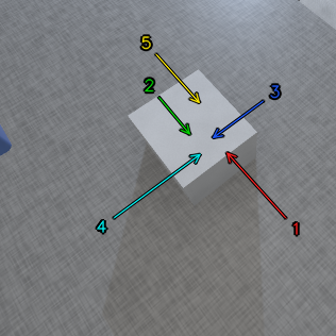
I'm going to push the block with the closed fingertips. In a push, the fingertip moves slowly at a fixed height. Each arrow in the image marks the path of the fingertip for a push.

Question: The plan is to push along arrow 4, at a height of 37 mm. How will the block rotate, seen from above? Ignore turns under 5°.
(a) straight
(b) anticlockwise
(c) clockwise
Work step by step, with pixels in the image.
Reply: The push goes from (113, 217) to (199, 154).
In the image, it goes mostly right.
The center of mass is at (196, 138). Projected to the push's height, it's at (192, 127).
The push's line passes below the center of mass.
Pushing right, below the center of mass, turns it counterclockwise.
Answer: b
